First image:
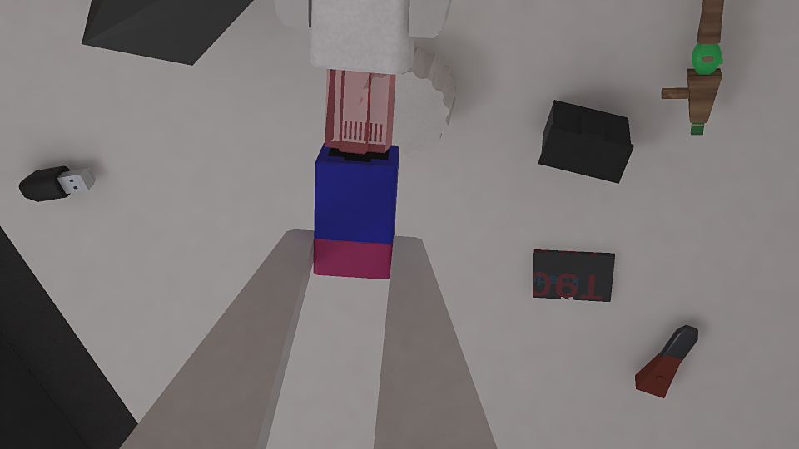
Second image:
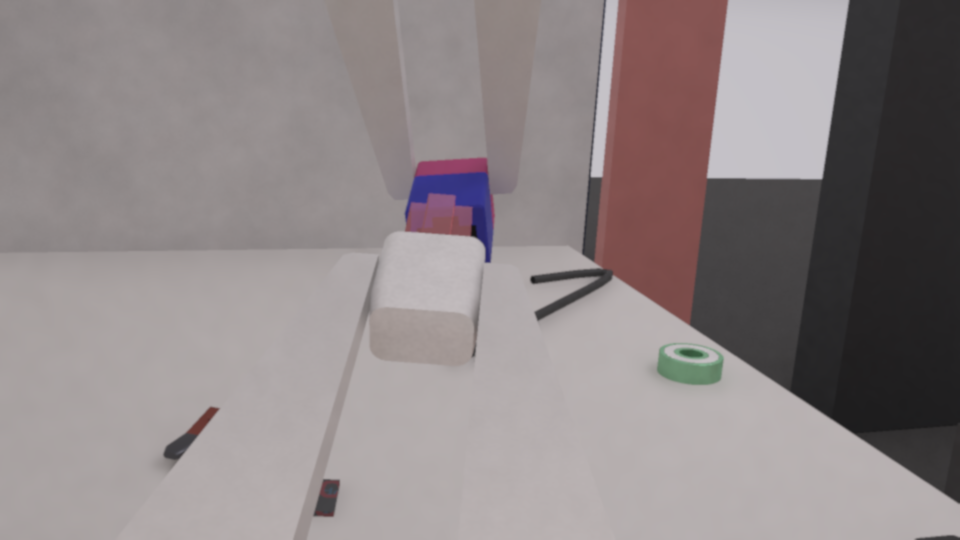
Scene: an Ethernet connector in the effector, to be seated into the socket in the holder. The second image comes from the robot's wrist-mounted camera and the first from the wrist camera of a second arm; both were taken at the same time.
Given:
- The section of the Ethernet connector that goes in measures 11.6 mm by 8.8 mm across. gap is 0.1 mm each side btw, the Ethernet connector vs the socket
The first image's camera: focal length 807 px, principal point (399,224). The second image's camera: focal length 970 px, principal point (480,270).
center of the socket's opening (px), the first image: (359,153)
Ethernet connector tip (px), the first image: (358,146)
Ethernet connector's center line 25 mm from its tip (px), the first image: (364,11)
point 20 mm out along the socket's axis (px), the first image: (363,52)
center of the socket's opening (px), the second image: (448,242)
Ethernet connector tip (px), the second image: (441,219)
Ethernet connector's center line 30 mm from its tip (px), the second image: (426,307)
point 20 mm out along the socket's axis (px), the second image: (439,294)
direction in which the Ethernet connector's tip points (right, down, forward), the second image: [0.05, -0.53, 0.85]
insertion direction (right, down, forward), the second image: [0.05, -0.49, 0.87]
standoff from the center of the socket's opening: 0.0033 m
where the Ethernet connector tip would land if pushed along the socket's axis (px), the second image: (442,211)
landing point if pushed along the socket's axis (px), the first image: (358,163)
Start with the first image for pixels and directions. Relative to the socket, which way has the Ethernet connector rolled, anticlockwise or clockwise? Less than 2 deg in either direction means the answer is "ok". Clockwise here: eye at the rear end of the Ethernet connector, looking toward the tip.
clockwise
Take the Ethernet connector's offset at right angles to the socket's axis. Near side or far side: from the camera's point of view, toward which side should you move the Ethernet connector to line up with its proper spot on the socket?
Far side
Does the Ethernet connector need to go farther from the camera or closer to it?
Farther from the camera, by 6.7 mm.
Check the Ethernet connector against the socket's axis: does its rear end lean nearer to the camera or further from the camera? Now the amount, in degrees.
further, 2 deg
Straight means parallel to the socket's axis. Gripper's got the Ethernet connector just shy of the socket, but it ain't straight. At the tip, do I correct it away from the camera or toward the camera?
Away
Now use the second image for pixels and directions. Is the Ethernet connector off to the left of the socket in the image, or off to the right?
It's off to the left.
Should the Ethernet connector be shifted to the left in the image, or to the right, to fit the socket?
It should be shifted to the right.
